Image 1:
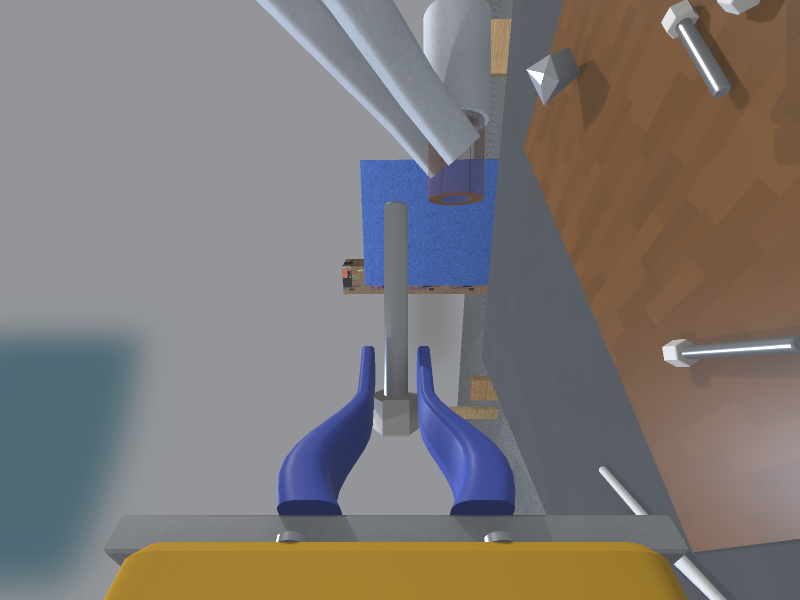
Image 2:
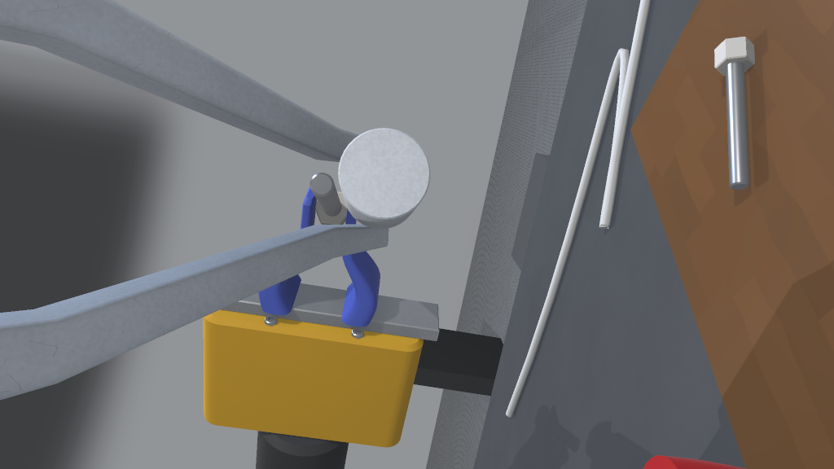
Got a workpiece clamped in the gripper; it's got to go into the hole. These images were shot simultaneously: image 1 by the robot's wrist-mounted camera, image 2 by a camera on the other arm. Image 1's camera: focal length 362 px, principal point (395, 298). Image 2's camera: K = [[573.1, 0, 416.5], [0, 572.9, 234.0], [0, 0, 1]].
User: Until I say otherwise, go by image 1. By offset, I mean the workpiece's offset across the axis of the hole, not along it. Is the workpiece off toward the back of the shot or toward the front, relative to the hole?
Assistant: Toward the back
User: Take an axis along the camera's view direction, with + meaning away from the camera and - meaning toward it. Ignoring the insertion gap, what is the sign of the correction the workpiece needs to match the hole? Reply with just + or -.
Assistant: -
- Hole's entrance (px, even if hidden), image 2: (378, 202)
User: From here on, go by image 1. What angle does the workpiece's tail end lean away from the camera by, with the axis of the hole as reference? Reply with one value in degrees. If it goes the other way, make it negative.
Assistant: -1
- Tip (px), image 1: (396, 203)
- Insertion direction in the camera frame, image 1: [0.00, -1.00, -0.04]
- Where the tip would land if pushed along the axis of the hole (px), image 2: (321, 183)
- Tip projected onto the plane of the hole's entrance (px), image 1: (396, 201)
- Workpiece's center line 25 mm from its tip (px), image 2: (327, 196)
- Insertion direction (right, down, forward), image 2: [0.09, -0.06, -0.99]
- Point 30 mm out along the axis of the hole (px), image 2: (376, 212)
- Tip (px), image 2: (321, 184)
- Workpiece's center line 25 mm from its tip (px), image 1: (395, 290)
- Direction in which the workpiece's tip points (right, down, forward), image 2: [0.09, -0.07, -0.99]
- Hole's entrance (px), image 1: (455, 199)
